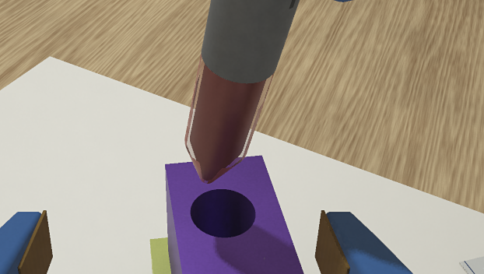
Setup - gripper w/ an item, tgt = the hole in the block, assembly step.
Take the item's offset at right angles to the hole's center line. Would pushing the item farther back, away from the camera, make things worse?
No
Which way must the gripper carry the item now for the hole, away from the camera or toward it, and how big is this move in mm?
Away from the camera, 4.2 mm.
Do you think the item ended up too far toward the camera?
Yes
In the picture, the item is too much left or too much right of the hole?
Too much left
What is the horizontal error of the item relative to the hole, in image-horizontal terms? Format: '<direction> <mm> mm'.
left 5.1 mm
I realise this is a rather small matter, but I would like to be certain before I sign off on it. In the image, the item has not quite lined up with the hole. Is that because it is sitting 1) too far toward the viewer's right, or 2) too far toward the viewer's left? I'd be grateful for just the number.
2
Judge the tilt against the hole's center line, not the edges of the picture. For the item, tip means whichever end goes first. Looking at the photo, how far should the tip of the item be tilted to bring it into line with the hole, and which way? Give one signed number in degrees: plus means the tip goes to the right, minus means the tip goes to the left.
8°
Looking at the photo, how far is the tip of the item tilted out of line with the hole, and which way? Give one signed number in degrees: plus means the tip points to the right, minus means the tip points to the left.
-8°
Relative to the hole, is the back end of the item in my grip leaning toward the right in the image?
Yes
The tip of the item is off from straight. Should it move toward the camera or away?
toward
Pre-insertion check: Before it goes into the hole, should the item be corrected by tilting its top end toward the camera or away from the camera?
Its top end should be tilted 8° away from the camera.
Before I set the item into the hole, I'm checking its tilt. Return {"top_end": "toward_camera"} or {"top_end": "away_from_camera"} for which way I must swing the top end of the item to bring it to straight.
{"top_end": "away_from_camera"}
